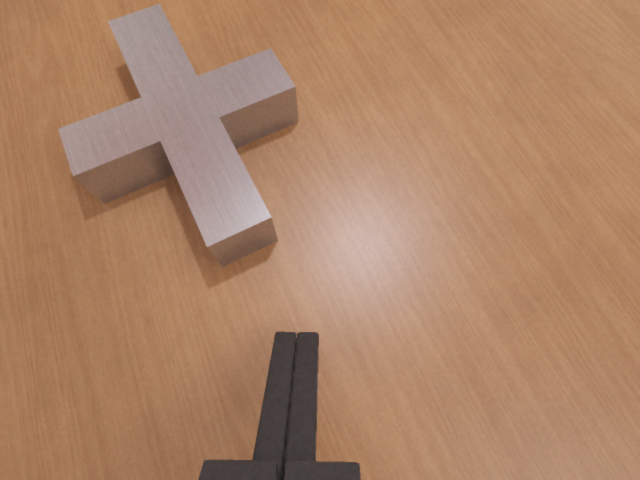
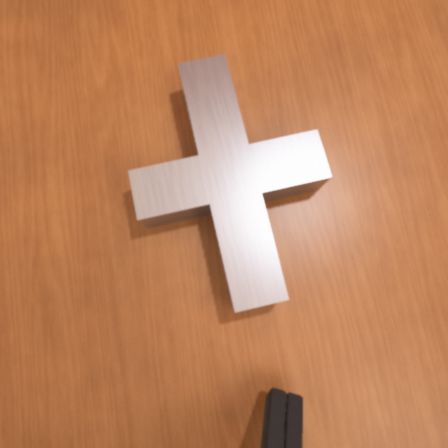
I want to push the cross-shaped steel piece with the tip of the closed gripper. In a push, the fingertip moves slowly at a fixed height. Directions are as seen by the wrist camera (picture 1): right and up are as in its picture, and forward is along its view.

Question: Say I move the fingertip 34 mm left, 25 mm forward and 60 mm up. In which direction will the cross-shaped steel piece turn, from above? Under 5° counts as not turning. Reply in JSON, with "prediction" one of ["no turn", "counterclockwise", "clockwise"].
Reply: {"prediction": "no turn"}

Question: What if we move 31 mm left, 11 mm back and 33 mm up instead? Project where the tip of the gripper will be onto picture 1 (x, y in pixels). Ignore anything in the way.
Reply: (207, 259)

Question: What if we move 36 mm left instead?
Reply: (204, 342)

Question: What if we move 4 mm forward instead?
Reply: (299, 339)

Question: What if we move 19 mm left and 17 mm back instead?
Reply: (238, 355)
